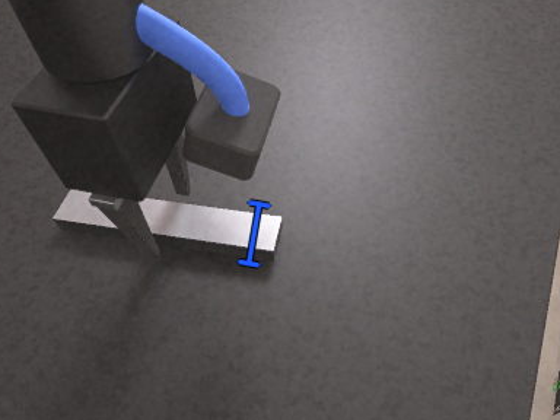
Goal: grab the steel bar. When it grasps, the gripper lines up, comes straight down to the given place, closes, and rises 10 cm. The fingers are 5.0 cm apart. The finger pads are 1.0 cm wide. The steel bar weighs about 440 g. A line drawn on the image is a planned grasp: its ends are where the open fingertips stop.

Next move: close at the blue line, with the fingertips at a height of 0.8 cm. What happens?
It swings in the fingers, since they grip too far from its center of mass.
